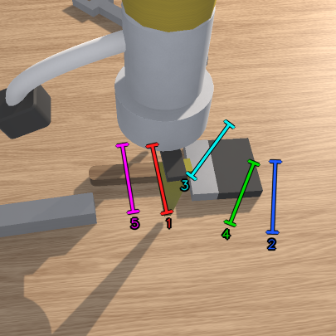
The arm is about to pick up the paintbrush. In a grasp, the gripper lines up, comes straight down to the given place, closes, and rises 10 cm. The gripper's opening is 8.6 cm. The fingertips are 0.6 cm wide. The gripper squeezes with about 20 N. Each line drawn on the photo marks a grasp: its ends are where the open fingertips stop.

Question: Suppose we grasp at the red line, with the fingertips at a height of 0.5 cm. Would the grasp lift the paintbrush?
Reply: Yes
